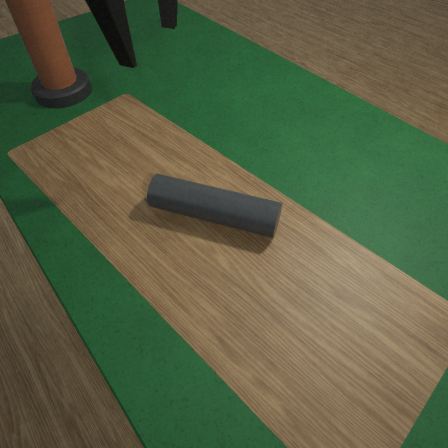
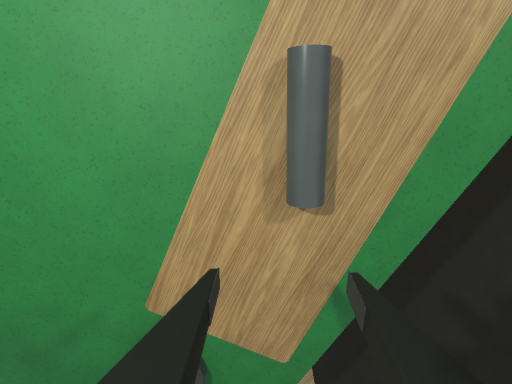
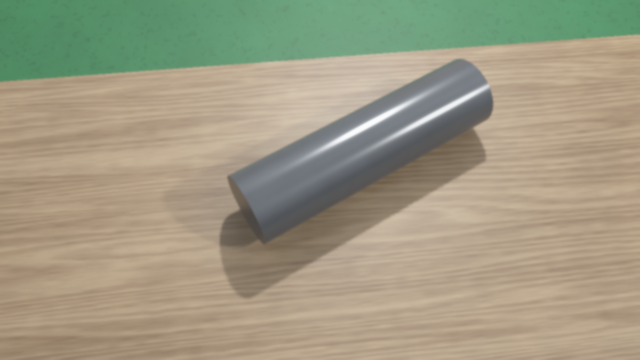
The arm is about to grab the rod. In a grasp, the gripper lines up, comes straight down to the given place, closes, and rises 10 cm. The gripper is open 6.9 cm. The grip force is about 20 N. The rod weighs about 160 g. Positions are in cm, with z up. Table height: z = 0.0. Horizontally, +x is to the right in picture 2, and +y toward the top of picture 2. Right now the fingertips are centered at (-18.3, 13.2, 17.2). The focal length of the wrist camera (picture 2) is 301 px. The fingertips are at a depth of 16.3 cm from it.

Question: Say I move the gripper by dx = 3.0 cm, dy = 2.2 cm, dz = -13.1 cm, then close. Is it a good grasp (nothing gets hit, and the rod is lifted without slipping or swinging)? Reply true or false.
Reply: false

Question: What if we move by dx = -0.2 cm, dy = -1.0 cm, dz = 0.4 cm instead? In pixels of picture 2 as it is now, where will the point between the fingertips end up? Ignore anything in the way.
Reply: (279, 299)

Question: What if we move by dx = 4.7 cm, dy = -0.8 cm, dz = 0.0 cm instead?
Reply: (368, 295)

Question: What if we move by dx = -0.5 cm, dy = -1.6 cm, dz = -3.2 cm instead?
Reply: (272, 272)

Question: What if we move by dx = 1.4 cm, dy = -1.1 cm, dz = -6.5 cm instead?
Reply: (297, 243)

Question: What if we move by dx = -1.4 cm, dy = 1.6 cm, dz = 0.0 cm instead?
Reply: (257, 252)

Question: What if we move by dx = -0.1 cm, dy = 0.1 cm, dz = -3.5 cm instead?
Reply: (278, 248)

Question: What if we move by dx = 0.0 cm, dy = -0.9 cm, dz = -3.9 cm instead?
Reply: (279, 257)
